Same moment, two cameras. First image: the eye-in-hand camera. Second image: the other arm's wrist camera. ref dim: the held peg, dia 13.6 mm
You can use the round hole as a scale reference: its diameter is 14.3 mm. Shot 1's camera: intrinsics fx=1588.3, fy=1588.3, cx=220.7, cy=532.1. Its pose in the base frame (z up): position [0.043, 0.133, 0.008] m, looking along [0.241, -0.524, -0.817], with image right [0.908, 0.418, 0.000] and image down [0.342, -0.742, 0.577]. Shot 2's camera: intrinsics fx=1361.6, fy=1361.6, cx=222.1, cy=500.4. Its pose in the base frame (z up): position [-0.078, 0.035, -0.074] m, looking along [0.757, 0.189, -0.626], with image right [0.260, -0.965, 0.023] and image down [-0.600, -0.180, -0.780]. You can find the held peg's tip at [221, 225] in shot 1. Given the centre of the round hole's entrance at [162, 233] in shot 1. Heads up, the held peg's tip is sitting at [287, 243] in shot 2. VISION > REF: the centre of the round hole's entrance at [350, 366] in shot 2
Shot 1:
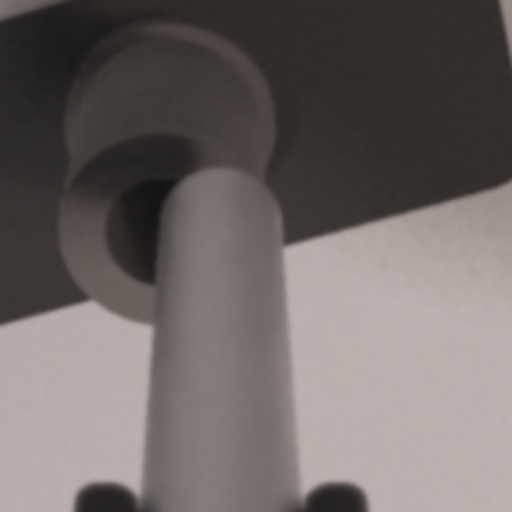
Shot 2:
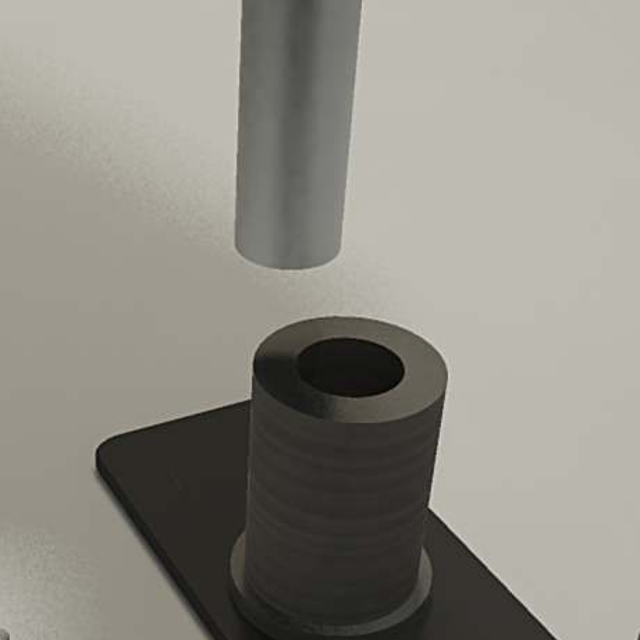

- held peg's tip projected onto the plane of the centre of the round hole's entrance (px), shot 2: [281, 341]
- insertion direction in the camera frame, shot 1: [0.00, -0.58, 0.82]

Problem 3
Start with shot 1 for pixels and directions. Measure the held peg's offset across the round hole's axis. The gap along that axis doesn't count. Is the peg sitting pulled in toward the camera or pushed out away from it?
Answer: Pulled in toward the camera, 7.9 mm.

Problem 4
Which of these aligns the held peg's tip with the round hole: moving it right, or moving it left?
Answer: left
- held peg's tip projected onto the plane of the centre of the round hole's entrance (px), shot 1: [221, 174]
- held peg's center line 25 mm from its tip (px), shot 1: [221, 332]
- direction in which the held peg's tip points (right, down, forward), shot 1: [0.00, -0.58, 0.82]
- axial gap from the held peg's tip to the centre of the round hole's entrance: 14.6 mm
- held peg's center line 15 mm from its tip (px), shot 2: [294, 131]
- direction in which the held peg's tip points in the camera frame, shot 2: [-0.02, 0.78, 0.63]
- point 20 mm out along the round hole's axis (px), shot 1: [157, 309]

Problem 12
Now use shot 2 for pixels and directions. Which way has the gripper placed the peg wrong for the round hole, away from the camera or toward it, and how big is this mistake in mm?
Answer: Away from the camera, 4.9 mm.
